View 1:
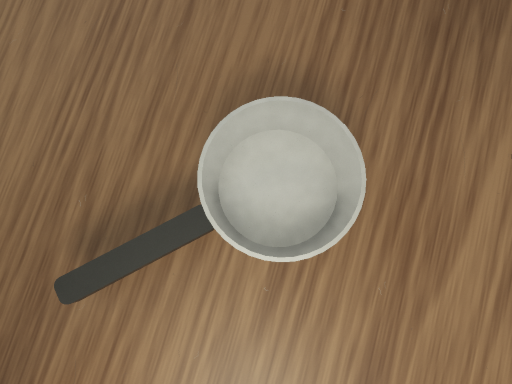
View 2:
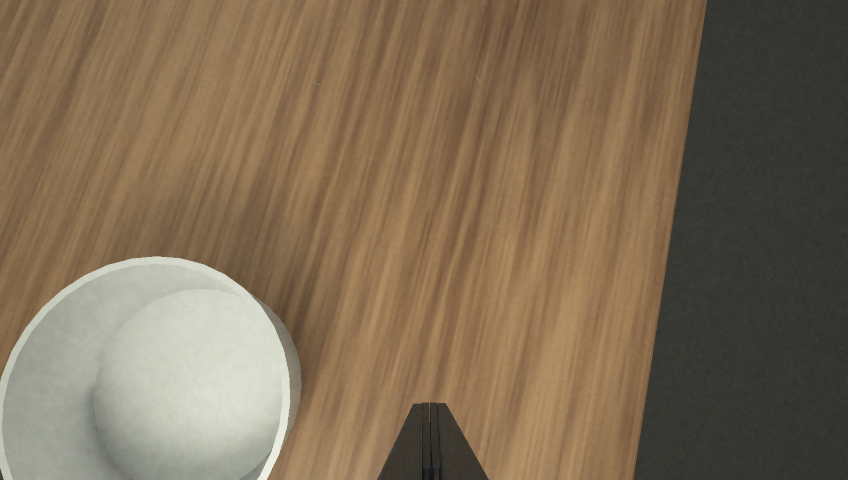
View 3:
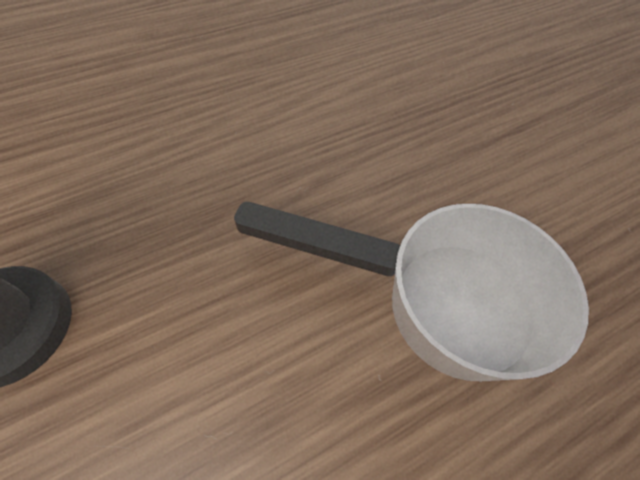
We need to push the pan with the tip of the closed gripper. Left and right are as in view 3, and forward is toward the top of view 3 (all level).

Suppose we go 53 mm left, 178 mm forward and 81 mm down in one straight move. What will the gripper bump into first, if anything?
Nothing
